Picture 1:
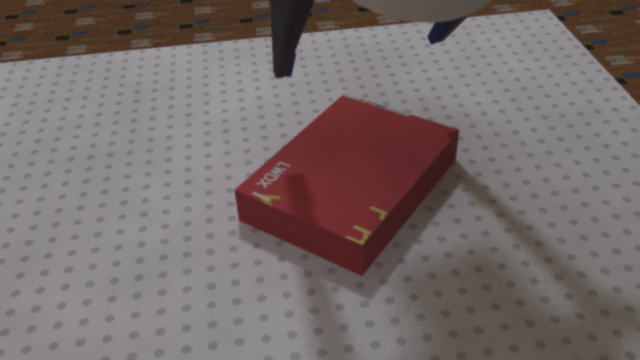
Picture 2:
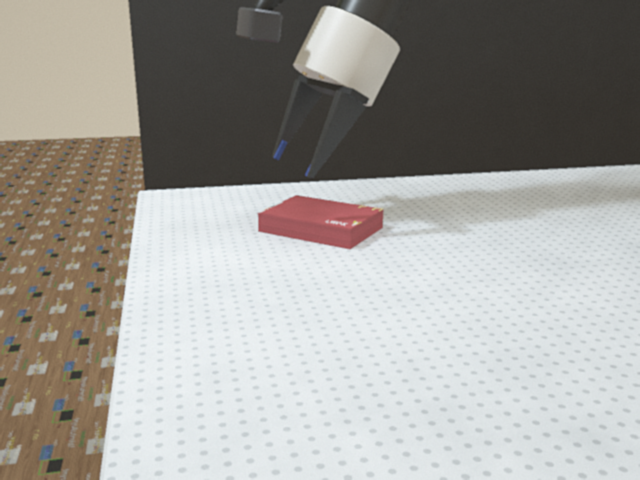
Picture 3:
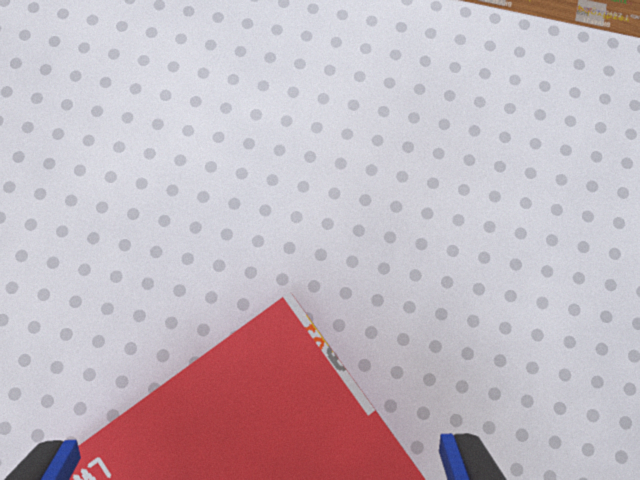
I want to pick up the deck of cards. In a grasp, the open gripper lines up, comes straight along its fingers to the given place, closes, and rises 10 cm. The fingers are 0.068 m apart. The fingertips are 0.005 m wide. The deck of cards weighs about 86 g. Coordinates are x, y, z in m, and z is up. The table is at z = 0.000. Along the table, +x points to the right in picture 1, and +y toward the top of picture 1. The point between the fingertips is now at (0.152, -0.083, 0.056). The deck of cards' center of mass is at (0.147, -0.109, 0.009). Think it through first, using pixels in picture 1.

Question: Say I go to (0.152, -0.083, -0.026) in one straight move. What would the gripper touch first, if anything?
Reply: Path of the gripper's tip: (361, 56) to (360, 195)
Height above the table: 0.056 m to -0.026 m
After 0.037 m, a finger hits the deck of cards at (292, 145).
Answer: The deck of cards
